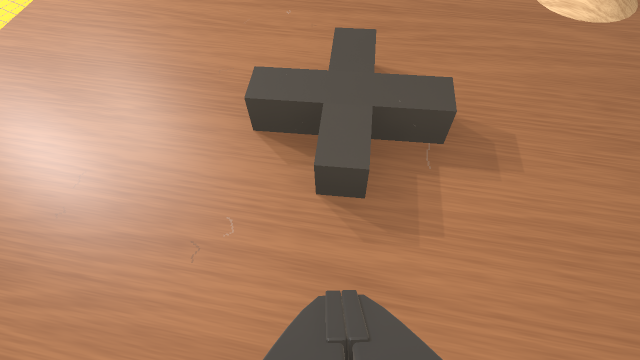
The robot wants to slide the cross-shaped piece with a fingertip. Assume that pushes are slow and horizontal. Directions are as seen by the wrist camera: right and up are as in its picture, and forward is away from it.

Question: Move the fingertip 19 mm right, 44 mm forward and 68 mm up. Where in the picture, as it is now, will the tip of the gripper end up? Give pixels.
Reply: [375, 135]

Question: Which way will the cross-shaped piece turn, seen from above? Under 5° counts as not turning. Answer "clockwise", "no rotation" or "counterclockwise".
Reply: counterclockwise
